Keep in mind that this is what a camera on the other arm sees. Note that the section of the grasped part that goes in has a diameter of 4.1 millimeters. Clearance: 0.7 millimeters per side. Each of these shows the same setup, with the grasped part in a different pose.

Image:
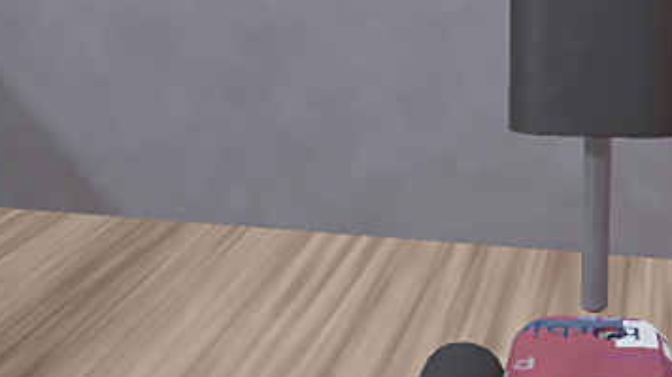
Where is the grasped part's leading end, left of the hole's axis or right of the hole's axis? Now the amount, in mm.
3 mm left
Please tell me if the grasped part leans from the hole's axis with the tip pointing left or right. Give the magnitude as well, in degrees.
0°
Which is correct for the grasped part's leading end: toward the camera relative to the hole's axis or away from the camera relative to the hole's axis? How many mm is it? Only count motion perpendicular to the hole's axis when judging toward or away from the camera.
3 mm toward
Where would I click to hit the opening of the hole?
x=610, y=333
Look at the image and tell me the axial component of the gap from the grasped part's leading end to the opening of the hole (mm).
5

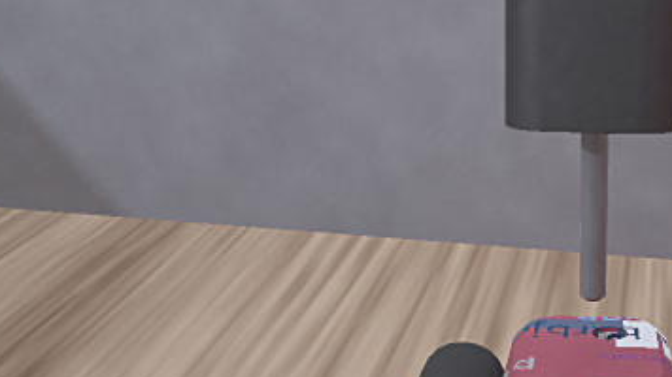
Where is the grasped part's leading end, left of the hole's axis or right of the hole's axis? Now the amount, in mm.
3 mm left
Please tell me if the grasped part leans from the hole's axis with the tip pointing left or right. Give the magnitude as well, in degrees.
0°
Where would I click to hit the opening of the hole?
x=610, y=333
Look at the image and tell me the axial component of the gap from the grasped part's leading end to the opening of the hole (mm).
6

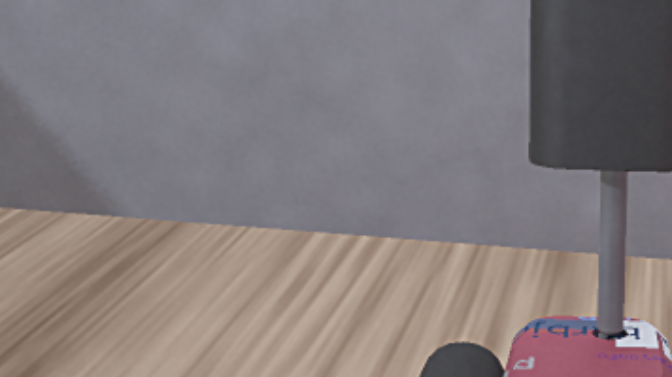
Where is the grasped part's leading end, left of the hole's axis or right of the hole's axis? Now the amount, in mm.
0 mm
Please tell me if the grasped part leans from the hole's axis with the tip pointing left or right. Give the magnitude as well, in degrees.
0°
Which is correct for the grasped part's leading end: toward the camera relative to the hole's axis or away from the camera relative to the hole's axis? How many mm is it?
0 mm
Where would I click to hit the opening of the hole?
x=610, y=333
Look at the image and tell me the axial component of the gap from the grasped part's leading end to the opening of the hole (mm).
0

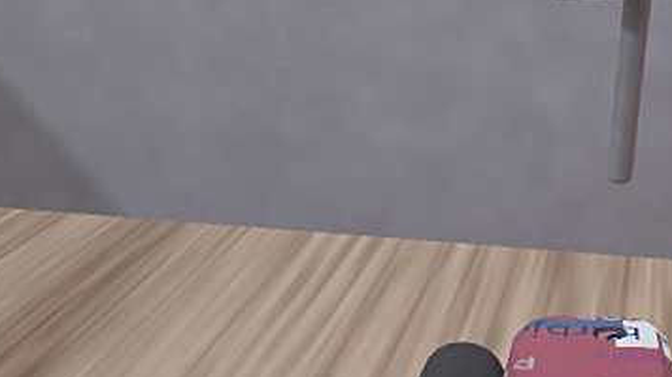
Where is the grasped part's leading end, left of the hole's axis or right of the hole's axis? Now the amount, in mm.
1 mm right
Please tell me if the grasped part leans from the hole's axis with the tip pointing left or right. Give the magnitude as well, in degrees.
4° left
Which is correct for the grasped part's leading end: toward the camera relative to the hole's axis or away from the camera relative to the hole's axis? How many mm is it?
5 mm away
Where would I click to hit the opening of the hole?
x=610, y=333
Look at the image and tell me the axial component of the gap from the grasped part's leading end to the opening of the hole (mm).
23
